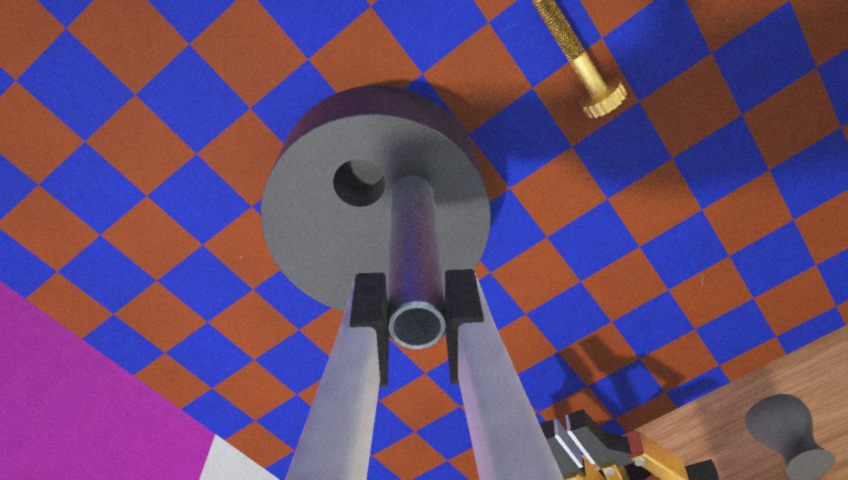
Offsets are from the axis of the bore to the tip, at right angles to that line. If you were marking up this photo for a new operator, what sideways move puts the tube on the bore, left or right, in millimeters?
Left, 21.7 mm
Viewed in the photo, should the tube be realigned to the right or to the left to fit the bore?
Left
